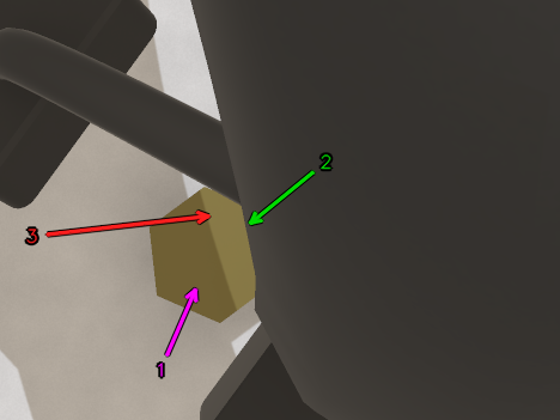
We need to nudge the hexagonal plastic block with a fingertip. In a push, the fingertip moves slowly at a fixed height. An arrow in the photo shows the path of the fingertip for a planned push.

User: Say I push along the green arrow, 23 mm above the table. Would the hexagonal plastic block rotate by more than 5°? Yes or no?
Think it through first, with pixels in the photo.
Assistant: The push goes from [312, 172] to [250, 222].
In the photo, it goes mostly left.
The center of mass is at [211, 255].
The push's line passes through the center of mass.
Pushing left, through the center of mass, slides it with almost no turn.
Answer: No
